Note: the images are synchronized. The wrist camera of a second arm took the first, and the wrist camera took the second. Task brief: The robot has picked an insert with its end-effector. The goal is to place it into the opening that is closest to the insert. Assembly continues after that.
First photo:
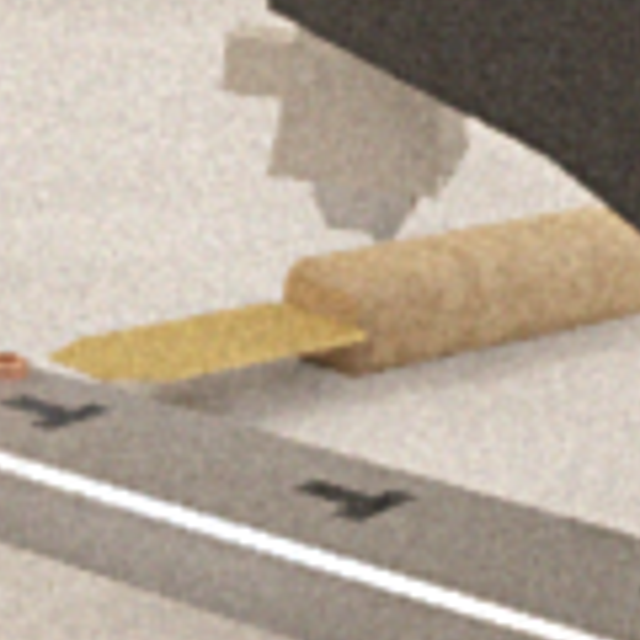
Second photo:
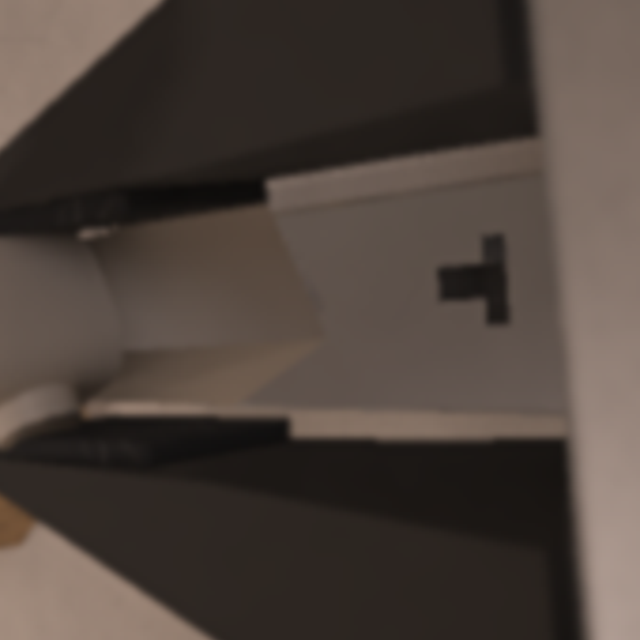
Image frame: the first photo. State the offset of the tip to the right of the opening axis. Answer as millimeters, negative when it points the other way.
0
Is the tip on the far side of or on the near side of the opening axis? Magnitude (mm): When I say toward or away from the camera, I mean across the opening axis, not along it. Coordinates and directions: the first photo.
0 mm
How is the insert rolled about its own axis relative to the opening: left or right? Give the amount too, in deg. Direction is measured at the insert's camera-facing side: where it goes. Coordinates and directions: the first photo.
24.9 degrees right
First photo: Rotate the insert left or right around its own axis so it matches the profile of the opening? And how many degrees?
24.9 degrees left
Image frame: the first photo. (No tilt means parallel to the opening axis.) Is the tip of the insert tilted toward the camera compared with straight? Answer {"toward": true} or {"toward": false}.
{"toward": false}
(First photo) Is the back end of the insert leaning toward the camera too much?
Yes
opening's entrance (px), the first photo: (345, 496)
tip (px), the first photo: (363, 229)
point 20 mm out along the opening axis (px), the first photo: (357, 313)
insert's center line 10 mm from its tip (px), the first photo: (371, 133)
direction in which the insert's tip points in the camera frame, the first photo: [-0.06, 0.91, 0.41]
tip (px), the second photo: (292, 294)
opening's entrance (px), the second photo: (471, 281)
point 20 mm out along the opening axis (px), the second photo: (350, 289)
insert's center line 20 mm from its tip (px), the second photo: (157, 310)
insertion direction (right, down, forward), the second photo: [0.88, -0.07, 0.47]
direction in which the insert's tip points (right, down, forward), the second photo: [0.85, -0.11, 0.52]
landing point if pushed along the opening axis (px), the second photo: (473, 282)
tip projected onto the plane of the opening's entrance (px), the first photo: (347, 497)
